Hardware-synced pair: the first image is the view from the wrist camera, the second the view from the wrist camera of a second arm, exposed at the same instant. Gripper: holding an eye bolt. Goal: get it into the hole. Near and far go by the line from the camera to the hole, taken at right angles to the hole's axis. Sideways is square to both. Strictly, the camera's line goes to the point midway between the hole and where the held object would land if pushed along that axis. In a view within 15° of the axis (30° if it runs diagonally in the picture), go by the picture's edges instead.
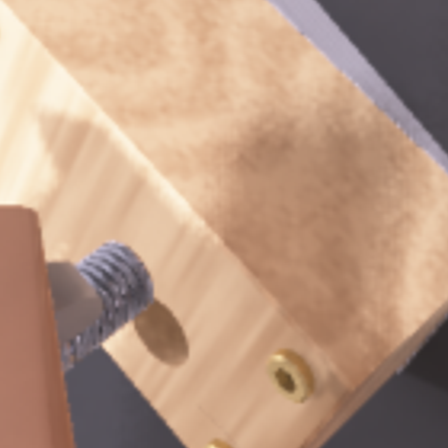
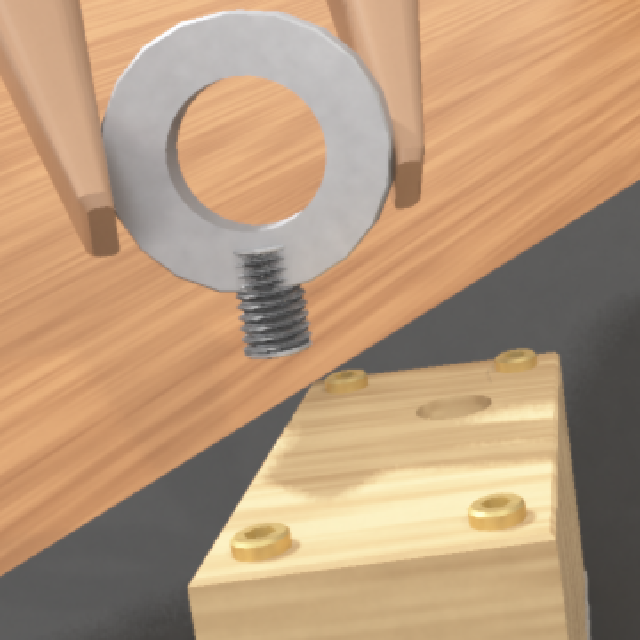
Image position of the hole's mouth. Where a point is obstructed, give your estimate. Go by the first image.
(159, 330)
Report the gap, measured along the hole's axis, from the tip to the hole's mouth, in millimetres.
10.2 mm
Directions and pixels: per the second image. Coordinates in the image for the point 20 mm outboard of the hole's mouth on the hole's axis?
(433, 244)
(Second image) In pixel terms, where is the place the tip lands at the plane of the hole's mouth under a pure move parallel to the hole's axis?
(290, 434)
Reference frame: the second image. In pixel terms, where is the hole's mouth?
(453, 406)
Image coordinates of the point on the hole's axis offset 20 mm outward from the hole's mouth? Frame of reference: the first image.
(36, 430)
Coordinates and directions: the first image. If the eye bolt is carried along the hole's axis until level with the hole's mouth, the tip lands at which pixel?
(191, 225)
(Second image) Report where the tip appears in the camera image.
(278, 350)
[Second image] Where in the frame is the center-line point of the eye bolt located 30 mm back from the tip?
(243, 95)
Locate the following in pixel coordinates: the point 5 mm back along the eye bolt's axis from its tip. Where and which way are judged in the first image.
(95, 298)
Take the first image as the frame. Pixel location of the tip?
(128, 273)
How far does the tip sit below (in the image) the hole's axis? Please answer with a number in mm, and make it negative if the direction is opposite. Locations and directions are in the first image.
-6.8
